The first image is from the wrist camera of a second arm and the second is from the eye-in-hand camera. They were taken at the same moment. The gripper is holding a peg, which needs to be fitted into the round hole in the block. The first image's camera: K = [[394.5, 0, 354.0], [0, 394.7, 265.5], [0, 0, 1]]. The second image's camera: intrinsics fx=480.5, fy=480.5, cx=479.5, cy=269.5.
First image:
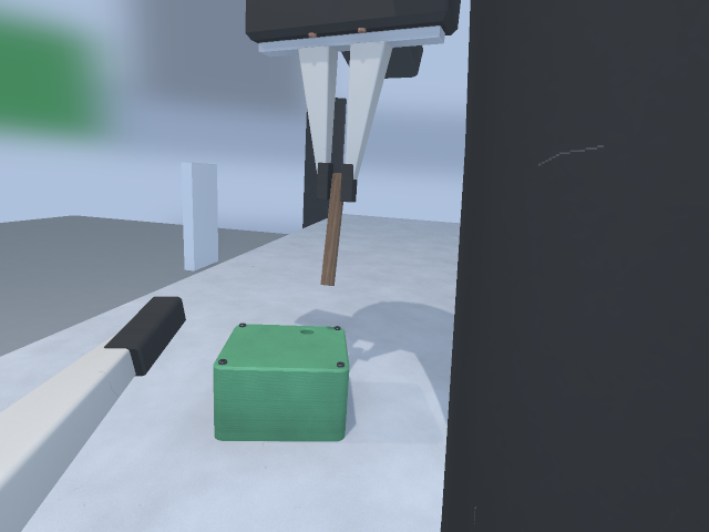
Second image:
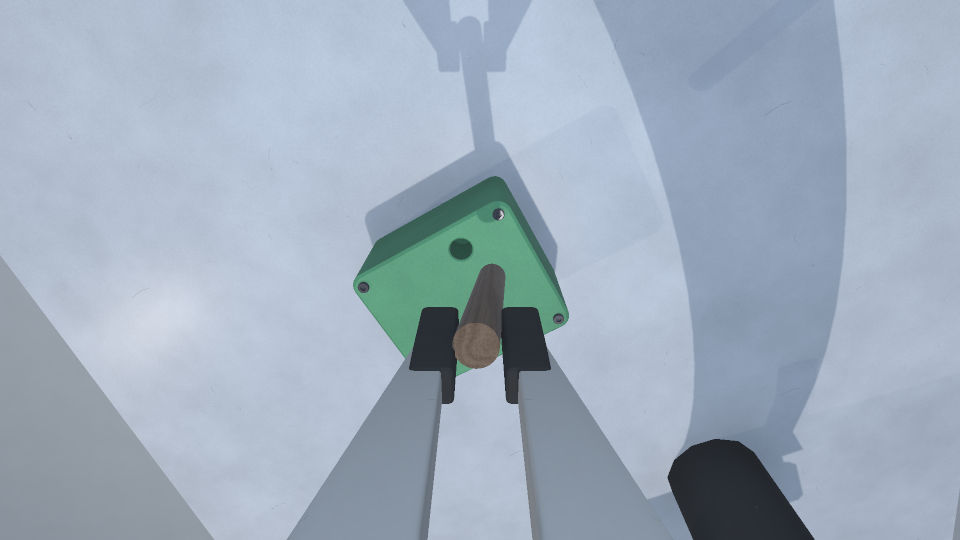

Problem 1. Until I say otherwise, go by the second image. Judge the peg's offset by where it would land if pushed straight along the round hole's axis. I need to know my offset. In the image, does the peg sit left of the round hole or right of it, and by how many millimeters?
Right of it, 12 mm
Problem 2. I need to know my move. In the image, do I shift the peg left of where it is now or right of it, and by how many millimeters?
Left of it, 12 mm
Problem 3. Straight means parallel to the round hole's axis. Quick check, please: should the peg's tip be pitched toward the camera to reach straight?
Yes
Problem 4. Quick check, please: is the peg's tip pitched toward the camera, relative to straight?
No
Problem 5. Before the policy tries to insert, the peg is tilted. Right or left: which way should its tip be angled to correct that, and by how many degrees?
Left, 4.2 degrees
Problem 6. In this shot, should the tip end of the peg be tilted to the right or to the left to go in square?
It should be tilted to the left.
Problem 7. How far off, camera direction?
4 mm too close to the camera.
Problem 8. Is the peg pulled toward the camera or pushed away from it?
pulled
